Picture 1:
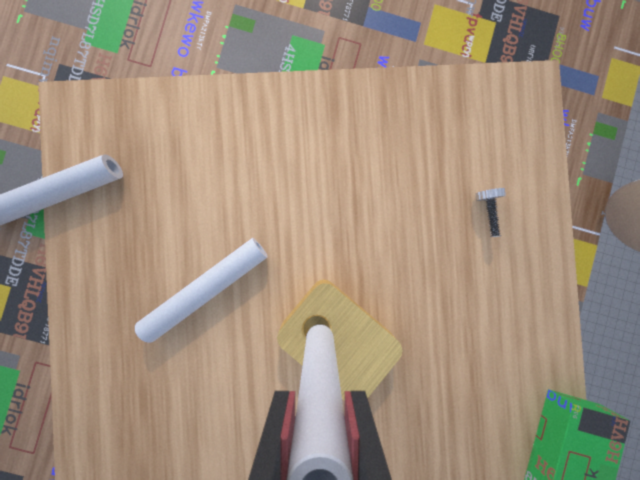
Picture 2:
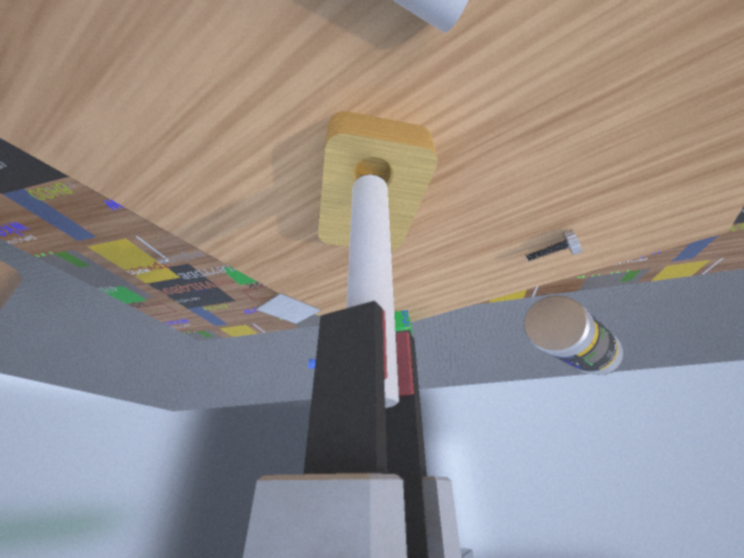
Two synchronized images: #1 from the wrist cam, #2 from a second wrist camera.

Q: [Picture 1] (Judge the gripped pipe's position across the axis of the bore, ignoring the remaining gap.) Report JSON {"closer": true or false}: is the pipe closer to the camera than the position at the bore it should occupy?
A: {"closer": false}
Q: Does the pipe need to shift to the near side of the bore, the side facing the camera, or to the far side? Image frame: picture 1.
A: near
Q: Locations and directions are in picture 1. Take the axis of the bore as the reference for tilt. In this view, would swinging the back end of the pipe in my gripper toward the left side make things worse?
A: Yes
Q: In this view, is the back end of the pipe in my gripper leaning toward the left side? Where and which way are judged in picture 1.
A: Yes
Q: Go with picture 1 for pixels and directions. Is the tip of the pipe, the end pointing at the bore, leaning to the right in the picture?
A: Yes
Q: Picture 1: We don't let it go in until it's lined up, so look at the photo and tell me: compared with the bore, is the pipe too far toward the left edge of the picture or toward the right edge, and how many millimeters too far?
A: Toward the right edge, 1.9 mm
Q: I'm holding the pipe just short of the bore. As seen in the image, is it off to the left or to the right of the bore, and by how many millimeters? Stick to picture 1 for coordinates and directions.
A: To the right, 1.9 mm
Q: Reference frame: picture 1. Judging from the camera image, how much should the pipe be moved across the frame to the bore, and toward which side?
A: 1.9 mm toward the left
